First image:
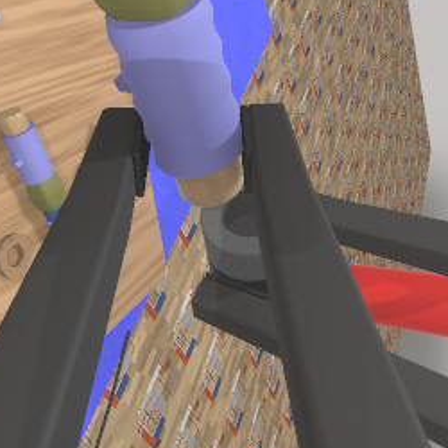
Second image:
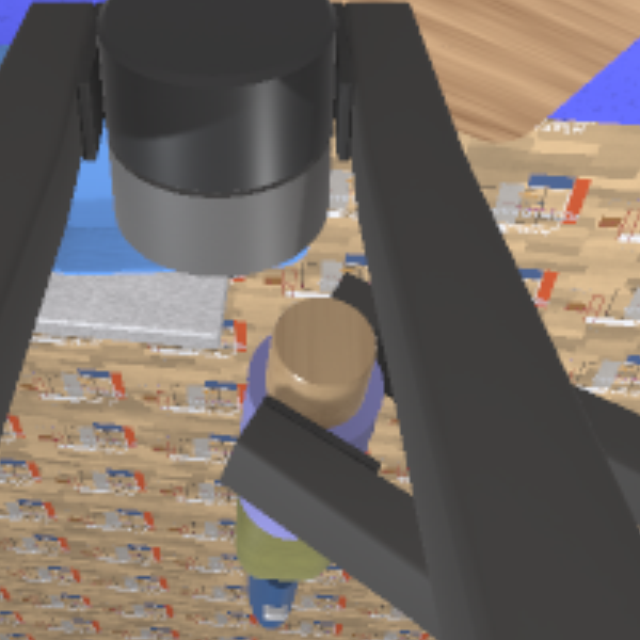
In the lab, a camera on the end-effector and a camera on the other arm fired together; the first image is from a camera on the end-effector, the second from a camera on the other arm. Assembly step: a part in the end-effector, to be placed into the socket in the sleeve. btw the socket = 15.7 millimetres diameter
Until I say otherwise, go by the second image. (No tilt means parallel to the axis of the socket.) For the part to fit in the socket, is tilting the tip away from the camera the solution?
Yes

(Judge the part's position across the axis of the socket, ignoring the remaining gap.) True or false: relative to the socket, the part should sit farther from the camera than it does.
False

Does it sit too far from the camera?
Yes.

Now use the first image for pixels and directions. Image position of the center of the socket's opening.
[249, 212]

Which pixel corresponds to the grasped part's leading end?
[212, 185]

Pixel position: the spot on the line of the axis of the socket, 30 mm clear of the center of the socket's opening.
[241, 133]

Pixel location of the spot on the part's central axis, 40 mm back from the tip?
[162, 27]

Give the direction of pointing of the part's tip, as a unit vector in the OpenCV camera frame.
[0.21, 0.77, 0.61]

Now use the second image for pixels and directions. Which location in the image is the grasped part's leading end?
[324, 340]

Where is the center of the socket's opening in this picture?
[222, 202]

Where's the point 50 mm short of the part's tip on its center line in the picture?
[289, 497]

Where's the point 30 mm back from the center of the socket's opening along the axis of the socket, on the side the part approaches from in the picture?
[226, 365]

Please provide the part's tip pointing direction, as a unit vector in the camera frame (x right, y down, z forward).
[0.08, -0.71, -0.70]

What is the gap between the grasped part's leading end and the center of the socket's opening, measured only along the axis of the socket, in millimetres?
26.5 mm

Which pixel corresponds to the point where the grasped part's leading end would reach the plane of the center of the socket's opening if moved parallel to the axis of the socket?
[331, 194]

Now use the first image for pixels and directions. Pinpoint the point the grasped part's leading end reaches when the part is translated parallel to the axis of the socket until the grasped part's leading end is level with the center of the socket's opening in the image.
[223, 251]

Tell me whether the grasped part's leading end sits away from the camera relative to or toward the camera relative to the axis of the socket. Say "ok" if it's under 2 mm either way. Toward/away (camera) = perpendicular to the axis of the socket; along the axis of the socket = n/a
toward

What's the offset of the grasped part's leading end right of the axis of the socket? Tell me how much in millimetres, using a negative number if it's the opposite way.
-8.1

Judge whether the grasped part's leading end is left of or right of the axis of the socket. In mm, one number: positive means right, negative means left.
-8.1
